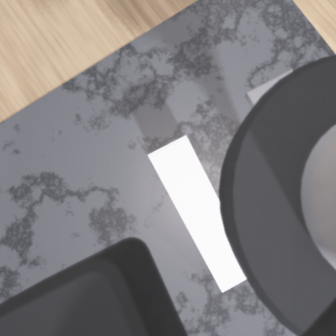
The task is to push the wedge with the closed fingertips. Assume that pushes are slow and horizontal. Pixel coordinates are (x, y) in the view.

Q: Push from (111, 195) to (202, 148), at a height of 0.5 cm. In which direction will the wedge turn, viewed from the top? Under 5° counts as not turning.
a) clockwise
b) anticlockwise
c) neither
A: a
